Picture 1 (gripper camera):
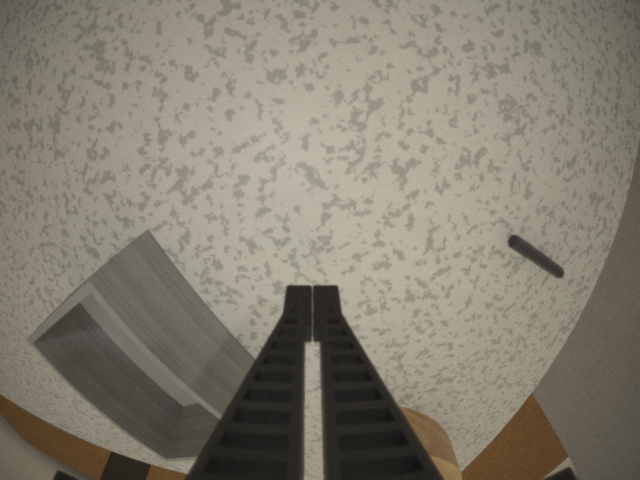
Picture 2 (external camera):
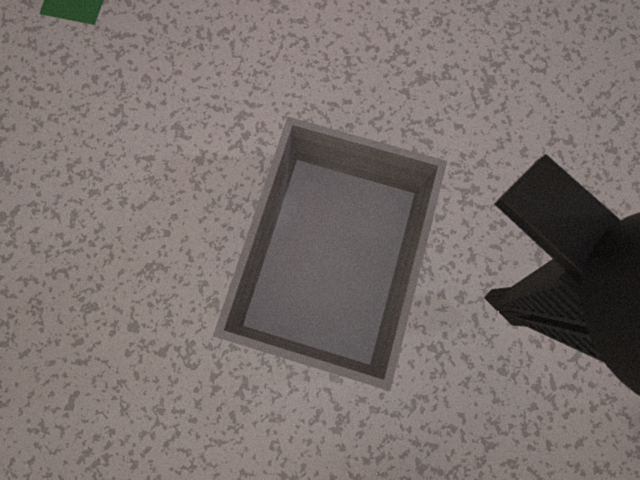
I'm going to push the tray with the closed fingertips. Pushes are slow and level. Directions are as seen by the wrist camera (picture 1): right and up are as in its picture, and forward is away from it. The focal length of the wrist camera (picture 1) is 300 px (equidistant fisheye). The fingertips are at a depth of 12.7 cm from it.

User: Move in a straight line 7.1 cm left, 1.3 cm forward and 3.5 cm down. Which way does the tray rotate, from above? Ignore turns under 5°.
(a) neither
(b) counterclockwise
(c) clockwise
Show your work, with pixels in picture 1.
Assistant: The push goes from (312, 292) to (179, 347).
In picture 1, it goes mostly left.
The center of mass is at (154, 361). Projected to the push's height, it's at (157, 357).
The push's line passes through the center of mass.
Pushing left, through the center of mass, slides it with almost no turn.
Answer: a

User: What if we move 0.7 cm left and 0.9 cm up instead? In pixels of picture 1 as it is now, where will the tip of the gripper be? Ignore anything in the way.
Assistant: (295, 272)
